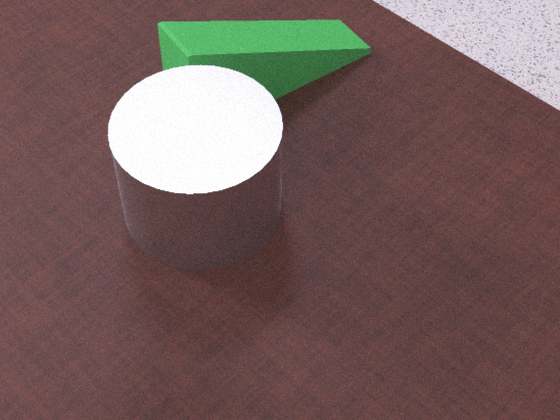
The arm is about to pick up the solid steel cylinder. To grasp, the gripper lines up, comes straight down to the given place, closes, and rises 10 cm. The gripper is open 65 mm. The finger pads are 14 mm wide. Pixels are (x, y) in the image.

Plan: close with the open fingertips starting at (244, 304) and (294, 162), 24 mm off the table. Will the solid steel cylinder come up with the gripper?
No.
